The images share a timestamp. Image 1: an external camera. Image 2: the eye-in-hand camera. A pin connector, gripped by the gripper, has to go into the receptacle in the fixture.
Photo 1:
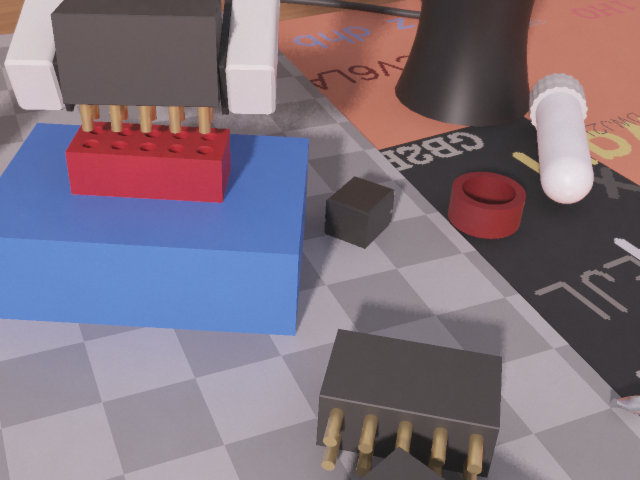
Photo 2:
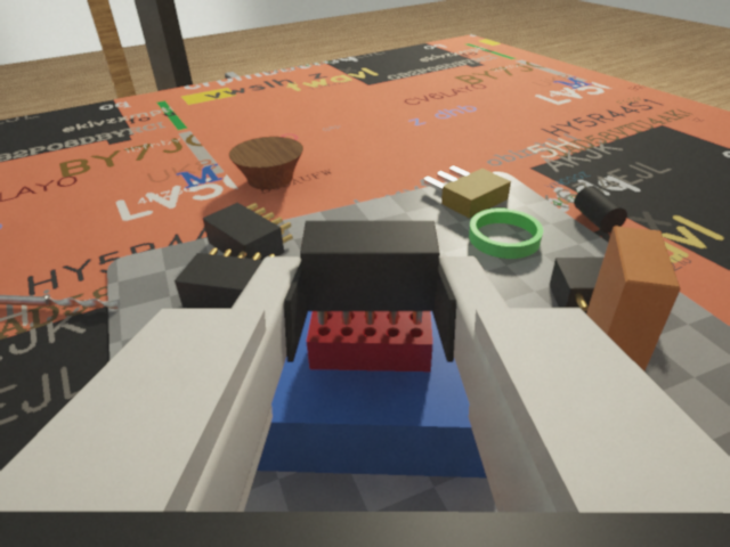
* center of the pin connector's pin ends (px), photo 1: [148, 124]
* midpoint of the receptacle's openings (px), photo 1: [150, 140]
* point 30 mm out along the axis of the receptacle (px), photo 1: [142, 38]
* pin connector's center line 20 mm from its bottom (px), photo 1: [143, 55]
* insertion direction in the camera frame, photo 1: [-0.04, 0.82, 0.57]
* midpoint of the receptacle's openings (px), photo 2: [370, 323]
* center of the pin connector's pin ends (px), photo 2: [370, 313]
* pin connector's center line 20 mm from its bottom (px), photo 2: [369, 269]
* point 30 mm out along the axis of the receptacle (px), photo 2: [368, 254]
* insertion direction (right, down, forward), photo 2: [0.03, 0.80, 0.60]
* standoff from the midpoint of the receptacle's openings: 4.9 mm
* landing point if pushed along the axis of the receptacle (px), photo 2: [370, 323]
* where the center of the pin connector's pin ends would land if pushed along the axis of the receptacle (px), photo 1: [150, 140]
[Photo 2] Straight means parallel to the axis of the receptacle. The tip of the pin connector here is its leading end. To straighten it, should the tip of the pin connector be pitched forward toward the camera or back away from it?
The tip should be pitched forward toward the camera.
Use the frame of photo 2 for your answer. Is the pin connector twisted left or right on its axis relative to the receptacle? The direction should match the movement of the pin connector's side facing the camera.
right
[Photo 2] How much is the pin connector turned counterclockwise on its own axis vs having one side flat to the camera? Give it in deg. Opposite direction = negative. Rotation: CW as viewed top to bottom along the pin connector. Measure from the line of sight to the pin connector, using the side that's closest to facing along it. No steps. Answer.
0
